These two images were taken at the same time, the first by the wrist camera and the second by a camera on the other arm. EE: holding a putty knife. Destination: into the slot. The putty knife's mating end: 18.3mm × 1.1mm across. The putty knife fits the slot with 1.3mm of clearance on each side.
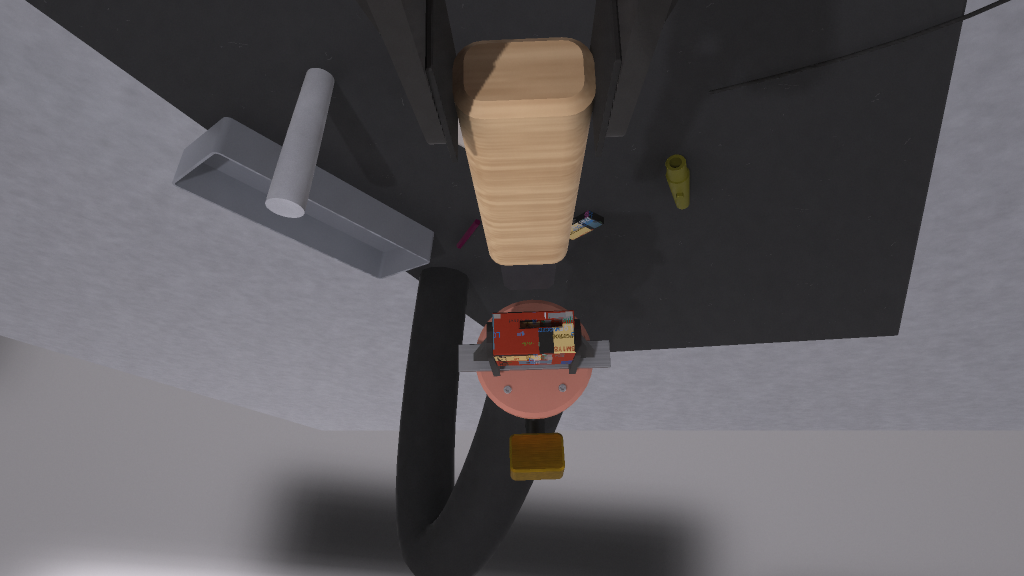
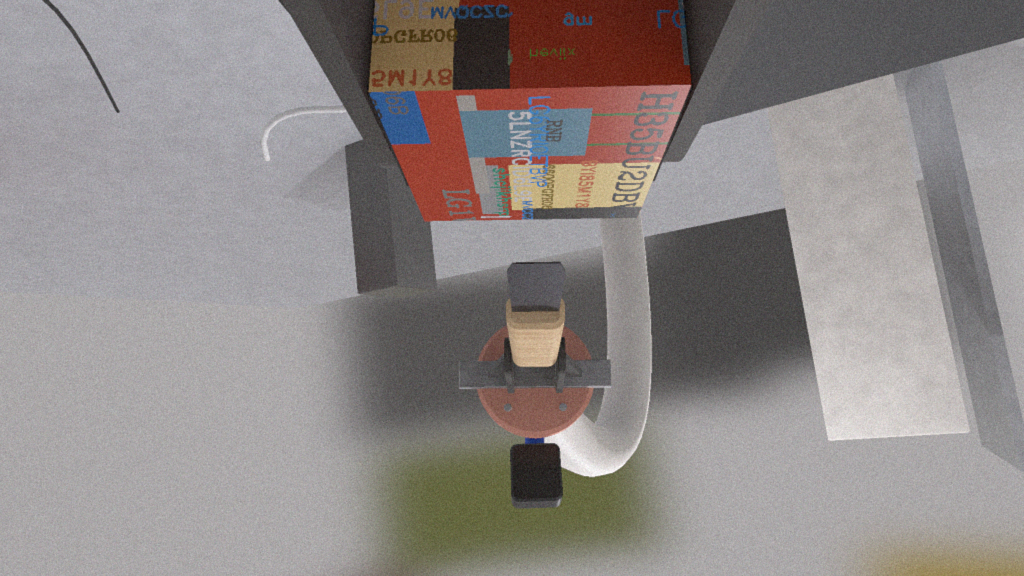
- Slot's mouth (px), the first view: (541, 323)
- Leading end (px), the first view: (529, 288)
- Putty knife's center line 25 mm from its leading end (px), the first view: (528, 270)
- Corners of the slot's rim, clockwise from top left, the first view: (519, 320), (562, 318), (562, 326), (520, 327)
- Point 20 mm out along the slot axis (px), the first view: (541, 314)
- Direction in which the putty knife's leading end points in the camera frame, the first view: [0.03, 0.24, 0.97]
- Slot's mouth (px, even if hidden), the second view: (510, 150)
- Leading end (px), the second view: (536, 262)
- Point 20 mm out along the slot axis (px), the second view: (513, 195)
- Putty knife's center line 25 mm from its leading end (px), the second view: (535, 287)
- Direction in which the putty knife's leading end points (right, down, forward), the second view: [-0.03, -0.29, -0.96]
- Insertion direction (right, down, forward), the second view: [-0.03, -0.29, -0.96]
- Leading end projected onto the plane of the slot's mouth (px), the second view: (537, 148)
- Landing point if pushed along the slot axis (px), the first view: (530, 323)
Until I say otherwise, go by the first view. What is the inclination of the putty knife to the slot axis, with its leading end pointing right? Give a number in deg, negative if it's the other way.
0
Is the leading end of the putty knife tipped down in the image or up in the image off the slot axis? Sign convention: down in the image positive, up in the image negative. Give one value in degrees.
0
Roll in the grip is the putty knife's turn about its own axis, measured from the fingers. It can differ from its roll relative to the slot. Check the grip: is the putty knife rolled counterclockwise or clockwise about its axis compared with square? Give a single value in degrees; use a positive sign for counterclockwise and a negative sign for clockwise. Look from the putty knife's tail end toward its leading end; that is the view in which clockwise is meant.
0
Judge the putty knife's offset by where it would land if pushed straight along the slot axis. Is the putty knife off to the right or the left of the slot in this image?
The left
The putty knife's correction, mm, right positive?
5.4 mm
